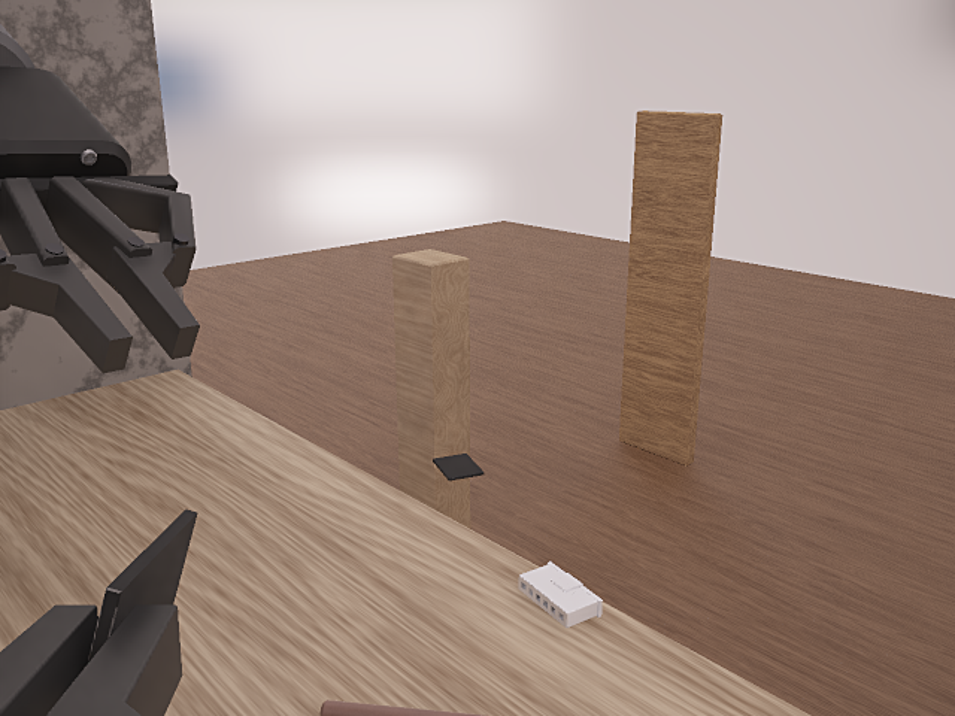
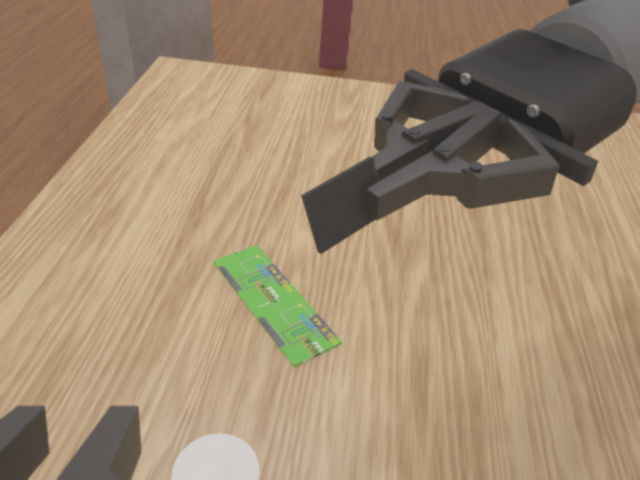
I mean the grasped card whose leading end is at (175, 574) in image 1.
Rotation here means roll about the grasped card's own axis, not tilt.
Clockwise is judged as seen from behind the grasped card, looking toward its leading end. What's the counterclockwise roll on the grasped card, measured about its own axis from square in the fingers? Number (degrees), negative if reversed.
-17.1
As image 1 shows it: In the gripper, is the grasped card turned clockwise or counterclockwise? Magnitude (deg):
clockwise, 17.1°
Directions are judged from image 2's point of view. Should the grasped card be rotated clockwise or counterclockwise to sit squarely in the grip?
clockwise
